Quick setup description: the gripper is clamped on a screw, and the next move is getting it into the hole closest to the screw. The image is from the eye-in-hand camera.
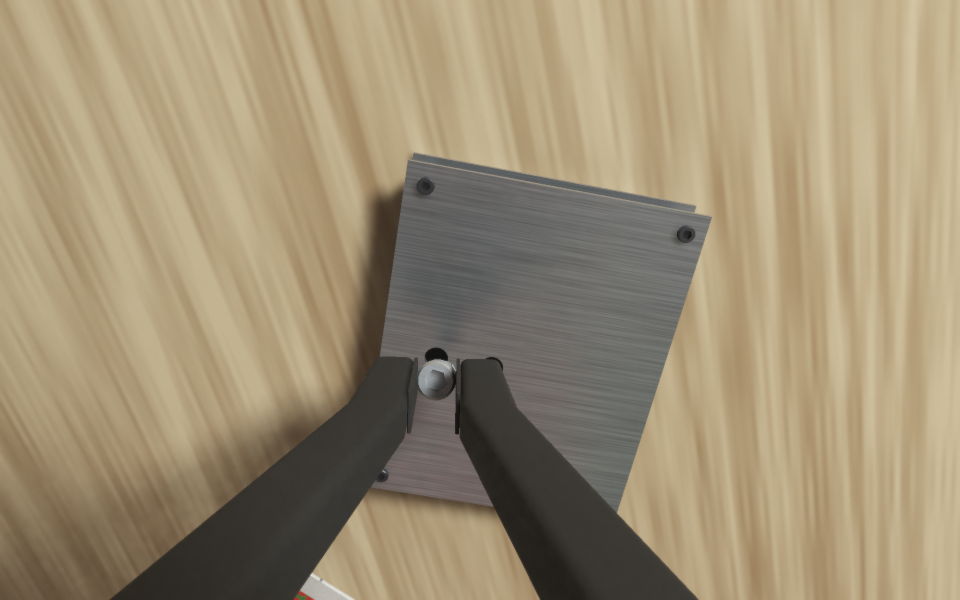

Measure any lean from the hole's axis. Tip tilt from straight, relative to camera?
21° away from the camera.
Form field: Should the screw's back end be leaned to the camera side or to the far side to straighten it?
The back end should be leaned 21° to the far side.
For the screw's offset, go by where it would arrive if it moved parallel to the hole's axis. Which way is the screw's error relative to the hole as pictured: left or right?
Right
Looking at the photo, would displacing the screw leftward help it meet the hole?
Yes
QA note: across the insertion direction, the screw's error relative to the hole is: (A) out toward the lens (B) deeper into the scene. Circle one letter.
A
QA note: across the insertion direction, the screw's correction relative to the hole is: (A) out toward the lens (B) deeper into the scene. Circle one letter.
B
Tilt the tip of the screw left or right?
Left
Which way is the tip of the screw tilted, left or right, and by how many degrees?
Right, 5 degrees
